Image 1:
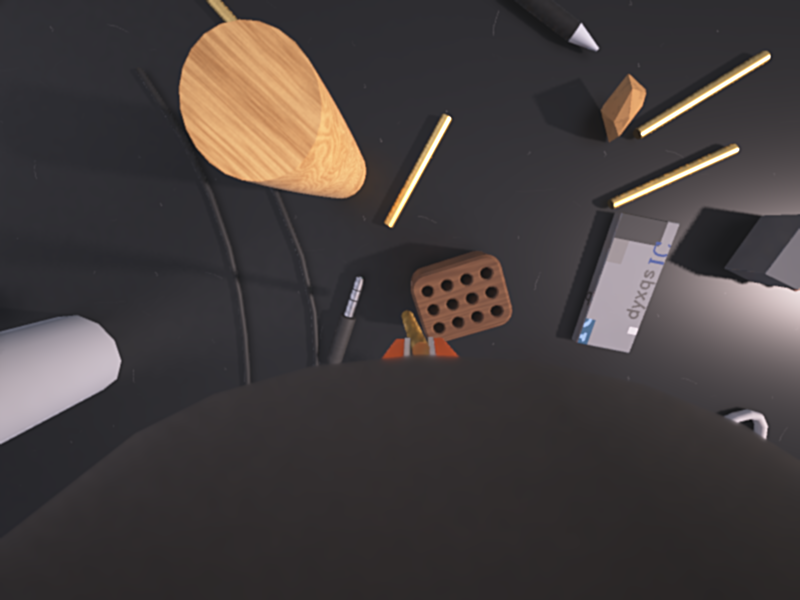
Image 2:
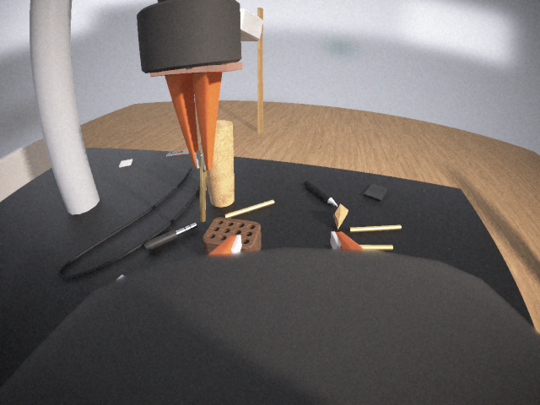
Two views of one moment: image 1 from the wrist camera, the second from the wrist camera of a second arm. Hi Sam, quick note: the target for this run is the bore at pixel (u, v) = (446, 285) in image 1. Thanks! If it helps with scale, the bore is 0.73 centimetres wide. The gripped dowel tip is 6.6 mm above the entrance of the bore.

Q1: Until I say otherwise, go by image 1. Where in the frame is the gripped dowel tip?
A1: (407, 315)

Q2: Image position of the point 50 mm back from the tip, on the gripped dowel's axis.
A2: (415, 335)

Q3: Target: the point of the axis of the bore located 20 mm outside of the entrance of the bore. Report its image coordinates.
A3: (450, 292)

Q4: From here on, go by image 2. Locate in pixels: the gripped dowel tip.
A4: (202, 220)

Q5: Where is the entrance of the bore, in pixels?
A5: (229, 223)

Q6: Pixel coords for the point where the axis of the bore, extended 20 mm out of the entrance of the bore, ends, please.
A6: (228, 208)

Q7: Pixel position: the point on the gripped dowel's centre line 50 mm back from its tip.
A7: (203, 177)

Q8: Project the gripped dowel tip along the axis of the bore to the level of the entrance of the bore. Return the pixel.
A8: (203, 225)

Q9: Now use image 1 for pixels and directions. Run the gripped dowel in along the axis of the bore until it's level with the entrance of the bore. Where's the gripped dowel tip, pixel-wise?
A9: (407, 312)

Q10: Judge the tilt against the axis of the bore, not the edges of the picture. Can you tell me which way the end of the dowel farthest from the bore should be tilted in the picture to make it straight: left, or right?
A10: Left

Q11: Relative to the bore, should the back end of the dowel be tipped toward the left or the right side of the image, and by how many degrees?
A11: Toward the left side, 5 degrees

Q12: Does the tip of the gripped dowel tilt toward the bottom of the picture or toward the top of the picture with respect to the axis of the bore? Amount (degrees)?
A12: down, 6 degrees

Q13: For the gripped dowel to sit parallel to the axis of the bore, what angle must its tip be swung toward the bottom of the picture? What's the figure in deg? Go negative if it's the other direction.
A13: -6

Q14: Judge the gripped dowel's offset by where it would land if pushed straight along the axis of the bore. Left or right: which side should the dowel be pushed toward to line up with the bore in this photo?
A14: right

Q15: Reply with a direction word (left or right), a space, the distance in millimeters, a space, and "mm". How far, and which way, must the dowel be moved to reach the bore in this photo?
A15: right 23 mm

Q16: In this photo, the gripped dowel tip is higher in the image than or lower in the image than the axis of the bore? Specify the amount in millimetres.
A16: lower, 17 mm

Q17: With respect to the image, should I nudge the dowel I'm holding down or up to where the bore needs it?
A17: up
